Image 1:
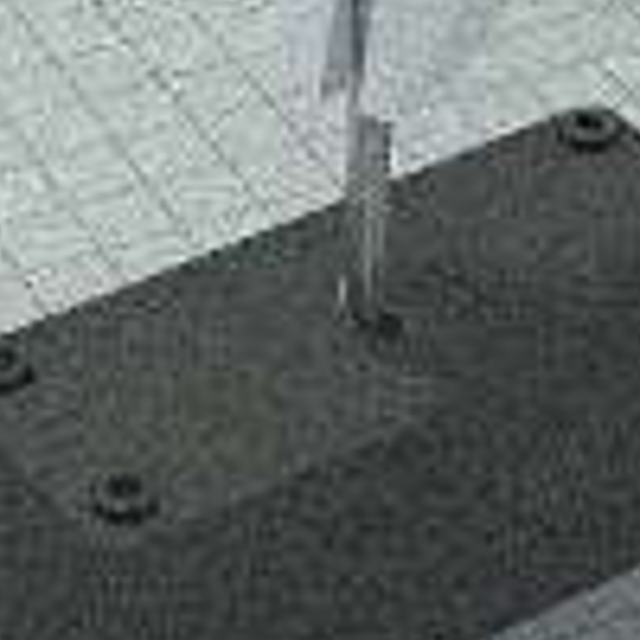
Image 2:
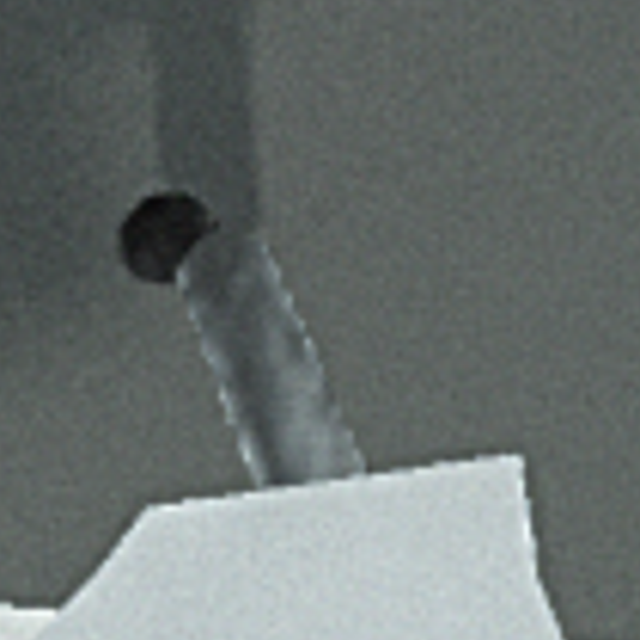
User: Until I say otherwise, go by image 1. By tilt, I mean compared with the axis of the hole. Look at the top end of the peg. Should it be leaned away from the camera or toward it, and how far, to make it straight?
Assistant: Away from the camera, 2 degrees

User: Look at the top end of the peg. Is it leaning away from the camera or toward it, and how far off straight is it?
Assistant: Toward the camera, 2 degrees

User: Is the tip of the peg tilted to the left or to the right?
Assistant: The tip is tilted to the left.

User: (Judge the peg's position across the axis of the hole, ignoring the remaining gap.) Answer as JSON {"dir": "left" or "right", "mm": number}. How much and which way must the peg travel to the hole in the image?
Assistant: {"dir": "right", "mm": 1.8}

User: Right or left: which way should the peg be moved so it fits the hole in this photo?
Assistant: right

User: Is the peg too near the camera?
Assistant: Yes

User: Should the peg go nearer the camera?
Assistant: No
